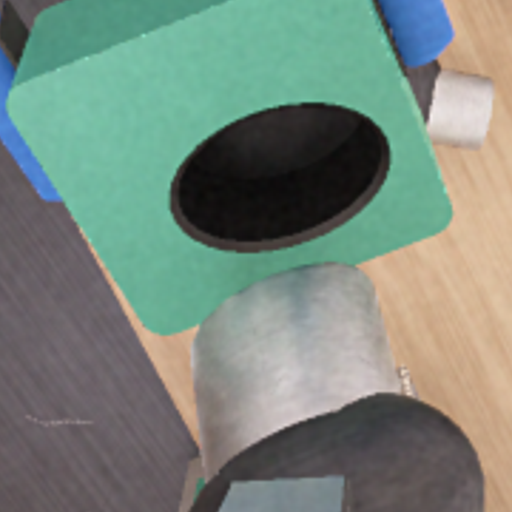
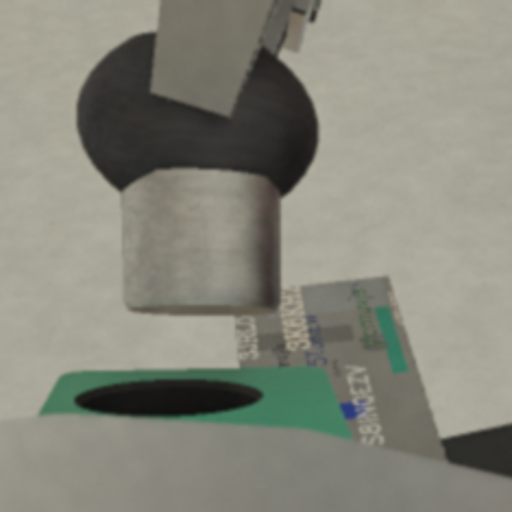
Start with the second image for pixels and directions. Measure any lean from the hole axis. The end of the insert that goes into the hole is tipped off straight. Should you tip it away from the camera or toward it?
away

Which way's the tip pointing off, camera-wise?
Toward the camera.

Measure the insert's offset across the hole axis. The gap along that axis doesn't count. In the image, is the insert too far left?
No

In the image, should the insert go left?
Yes

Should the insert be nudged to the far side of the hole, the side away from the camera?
No

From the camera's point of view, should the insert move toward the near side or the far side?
Toward the near side.

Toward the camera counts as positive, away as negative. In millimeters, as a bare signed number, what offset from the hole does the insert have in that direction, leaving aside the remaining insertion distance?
-11.2
